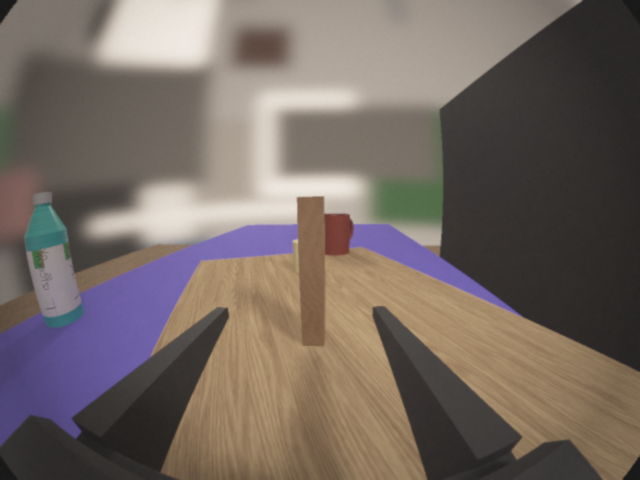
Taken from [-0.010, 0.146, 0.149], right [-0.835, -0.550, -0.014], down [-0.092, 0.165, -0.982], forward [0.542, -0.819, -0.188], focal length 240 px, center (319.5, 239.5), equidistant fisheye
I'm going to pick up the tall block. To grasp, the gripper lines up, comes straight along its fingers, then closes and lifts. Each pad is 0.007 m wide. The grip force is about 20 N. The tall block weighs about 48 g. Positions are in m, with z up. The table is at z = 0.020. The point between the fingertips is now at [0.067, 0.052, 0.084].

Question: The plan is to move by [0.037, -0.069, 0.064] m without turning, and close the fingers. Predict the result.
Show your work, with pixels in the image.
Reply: Open fingertips: [262, 197] and [362, 195]
Their height above the table: 0.128 m
Way in: clear.
The fingers overlap it by 0.023 m from their tips.
Width at the pads: 0.020 m
Once gripped, the pads press on it head-on.
Weight: about 48 g
Center of mass: [313, 272]
The pads can hold that.
Answer: It's held firmly, and lifts cleanly.
